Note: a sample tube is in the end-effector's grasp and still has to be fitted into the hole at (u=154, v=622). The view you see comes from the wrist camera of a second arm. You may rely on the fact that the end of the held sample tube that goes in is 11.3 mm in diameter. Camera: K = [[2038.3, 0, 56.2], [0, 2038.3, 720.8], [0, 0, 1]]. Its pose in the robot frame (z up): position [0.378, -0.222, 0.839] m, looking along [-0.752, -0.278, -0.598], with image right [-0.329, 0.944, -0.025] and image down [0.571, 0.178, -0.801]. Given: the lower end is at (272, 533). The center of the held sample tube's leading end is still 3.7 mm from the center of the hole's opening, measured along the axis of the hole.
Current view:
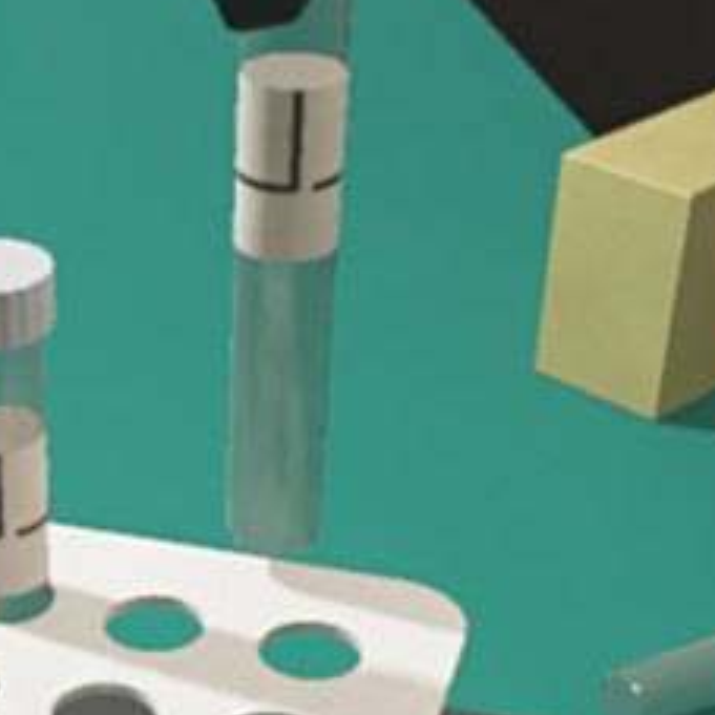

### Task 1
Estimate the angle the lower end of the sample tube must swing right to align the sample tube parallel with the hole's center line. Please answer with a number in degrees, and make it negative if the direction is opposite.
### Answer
0
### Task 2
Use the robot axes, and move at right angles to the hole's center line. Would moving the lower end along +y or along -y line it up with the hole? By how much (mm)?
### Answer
9.7 mm -y
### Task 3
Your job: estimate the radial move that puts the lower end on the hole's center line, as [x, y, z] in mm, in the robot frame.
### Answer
[17.6, -9.7, 0.0]
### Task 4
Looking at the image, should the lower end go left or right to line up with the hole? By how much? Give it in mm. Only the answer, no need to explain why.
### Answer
13.9 mm left
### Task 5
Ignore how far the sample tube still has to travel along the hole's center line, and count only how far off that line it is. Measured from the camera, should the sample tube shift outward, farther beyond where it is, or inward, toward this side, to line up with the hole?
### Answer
Inward
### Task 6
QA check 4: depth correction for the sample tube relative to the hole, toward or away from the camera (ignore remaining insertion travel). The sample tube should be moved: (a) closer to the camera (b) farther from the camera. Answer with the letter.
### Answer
a
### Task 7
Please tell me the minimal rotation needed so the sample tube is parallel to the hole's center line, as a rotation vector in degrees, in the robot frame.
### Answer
[0, 0, 0]
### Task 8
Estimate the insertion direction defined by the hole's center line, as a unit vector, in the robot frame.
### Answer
[0.00, 0.00, -1.00]
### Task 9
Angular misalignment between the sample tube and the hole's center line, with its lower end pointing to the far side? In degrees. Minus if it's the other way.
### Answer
0
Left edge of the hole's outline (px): (102, 621)
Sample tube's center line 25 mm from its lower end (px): (281, 347)
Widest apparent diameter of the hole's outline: 104 px
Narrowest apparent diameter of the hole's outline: 58 px
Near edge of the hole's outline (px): (152, 652)
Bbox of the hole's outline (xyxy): [102, 594, 205, 652]
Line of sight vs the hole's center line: 56°
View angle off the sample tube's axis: 59°
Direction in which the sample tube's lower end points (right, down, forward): [0.03, 0.80, 0.60]
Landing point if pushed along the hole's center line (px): (271, 559)
